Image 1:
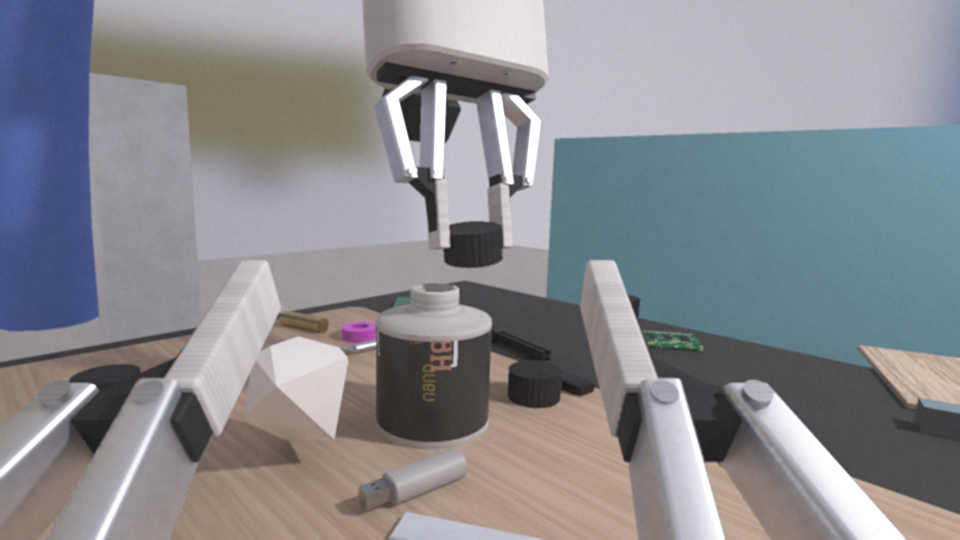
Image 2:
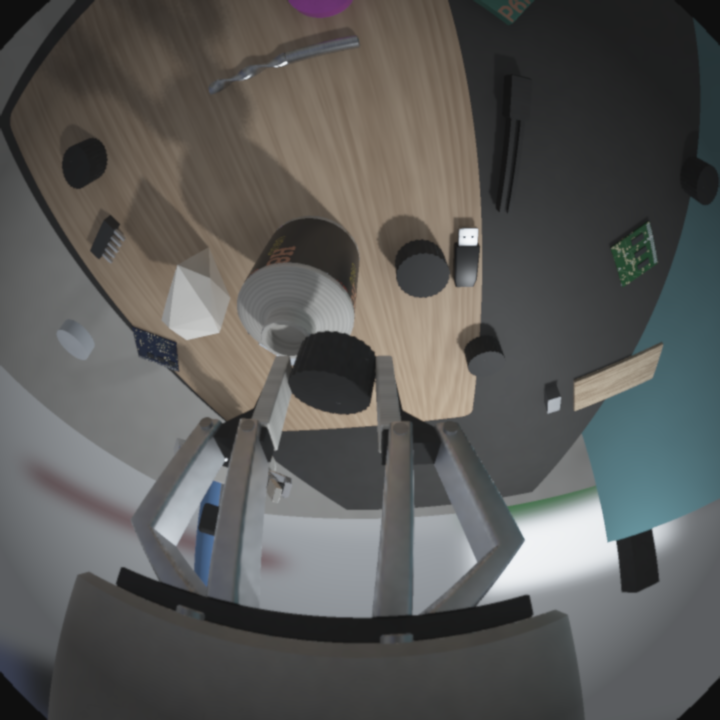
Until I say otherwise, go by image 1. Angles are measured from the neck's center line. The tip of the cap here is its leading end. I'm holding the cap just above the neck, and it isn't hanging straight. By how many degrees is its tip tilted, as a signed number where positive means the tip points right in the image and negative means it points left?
5°
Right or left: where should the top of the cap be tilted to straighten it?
right
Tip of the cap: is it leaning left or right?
Right.
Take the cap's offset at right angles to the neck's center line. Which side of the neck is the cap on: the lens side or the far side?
the far side
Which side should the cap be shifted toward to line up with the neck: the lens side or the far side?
the lens side
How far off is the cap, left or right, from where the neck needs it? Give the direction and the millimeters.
21.0 mm right
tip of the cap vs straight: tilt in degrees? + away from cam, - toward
+8°
